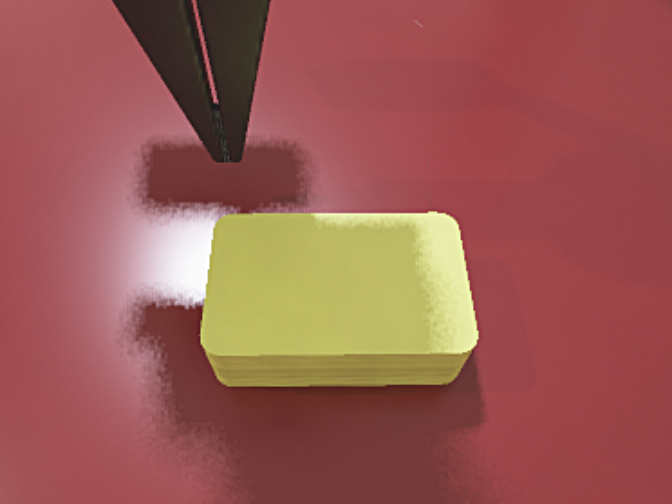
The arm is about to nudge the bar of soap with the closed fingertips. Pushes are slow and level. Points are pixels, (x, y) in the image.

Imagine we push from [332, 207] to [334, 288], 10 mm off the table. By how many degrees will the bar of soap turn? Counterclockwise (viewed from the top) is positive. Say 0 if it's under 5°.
0
